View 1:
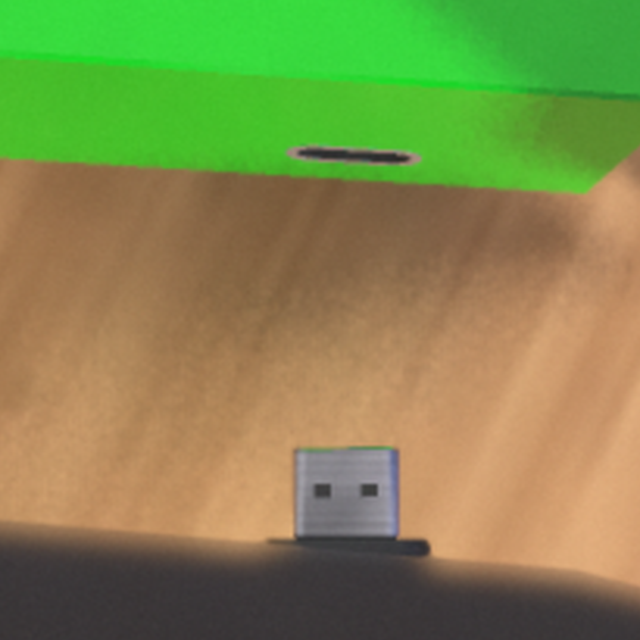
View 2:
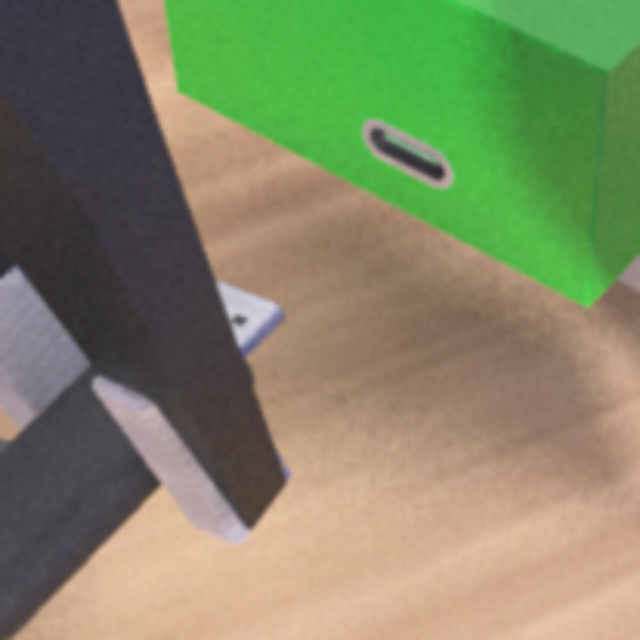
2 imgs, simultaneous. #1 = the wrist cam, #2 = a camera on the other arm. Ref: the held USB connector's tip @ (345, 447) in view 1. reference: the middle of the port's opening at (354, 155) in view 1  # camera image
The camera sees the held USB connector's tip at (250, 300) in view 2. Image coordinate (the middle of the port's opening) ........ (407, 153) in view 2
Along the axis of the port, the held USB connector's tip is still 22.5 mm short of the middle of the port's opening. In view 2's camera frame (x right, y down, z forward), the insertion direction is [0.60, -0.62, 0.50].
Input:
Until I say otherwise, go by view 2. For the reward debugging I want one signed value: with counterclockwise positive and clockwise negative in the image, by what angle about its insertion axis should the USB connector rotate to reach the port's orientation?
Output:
-9.6°
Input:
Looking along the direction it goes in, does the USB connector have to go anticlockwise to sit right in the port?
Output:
No
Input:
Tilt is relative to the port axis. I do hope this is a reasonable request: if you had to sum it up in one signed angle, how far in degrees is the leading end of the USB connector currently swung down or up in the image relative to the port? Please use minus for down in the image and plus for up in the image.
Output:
+2.5°
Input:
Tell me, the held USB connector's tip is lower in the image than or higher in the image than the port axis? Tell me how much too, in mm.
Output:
lower, 0.5 mm
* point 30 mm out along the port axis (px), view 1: (345, 544)
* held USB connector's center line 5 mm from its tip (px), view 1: (346, 512)
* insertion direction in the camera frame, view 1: [0.02, -1.00, 0.02]
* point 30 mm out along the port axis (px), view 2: (192, 343)
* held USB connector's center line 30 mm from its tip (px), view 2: (16, 531)
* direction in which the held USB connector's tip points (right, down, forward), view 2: [0.58, -0.66, 0.48]
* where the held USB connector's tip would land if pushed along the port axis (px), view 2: (407, 161)
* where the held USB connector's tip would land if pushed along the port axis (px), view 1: (352, 158)
